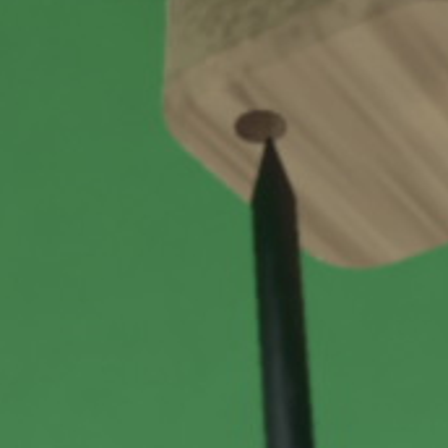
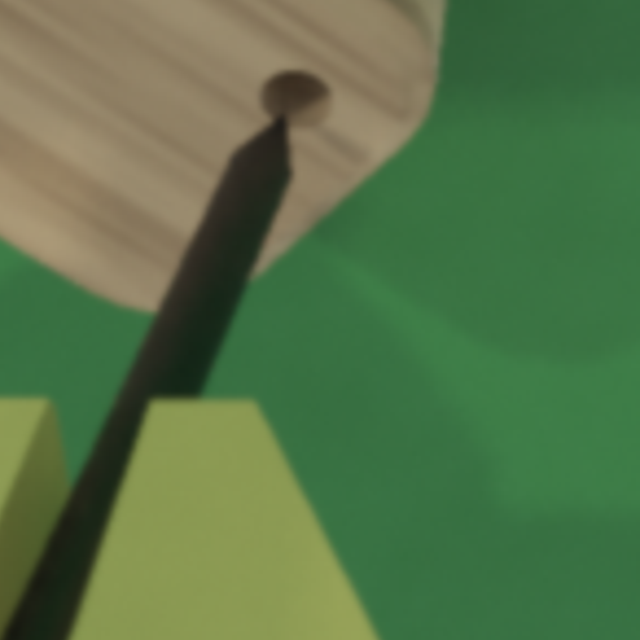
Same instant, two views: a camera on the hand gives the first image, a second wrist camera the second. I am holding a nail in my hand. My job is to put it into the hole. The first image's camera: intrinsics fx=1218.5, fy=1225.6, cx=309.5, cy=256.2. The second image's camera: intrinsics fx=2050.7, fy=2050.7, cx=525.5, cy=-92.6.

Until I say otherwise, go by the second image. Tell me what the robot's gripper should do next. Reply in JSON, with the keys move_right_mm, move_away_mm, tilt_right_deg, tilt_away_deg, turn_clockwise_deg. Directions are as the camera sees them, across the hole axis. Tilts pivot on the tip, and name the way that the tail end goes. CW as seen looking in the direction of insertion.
{"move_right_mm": 0.6, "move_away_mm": -0.5, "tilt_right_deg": 7, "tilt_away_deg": 7, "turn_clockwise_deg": 0}
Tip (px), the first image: [269, 138]
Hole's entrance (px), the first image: [260, 127]
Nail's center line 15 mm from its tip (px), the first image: [280, 301]
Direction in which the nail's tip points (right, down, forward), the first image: [-0.07, -0.91, 0.41]
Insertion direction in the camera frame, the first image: [-0.03, -0.83, 0.55]
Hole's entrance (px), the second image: [296, 99]
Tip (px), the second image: [283, 118]
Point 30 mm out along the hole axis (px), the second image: [217, 481]
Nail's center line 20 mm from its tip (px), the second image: [195, 315]
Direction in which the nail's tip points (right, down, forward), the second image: [0.12, -0.42, 0.90]
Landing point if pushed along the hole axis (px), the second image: [286, 104]
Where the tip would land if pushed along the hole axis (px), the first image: [269, 125]

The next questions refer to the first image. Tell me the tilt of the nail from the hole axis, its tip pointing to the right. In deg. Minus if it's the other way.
-2

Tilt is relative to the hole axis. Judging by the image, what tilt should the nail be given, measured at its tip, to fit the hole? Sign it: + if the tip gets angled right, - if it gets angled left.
2°
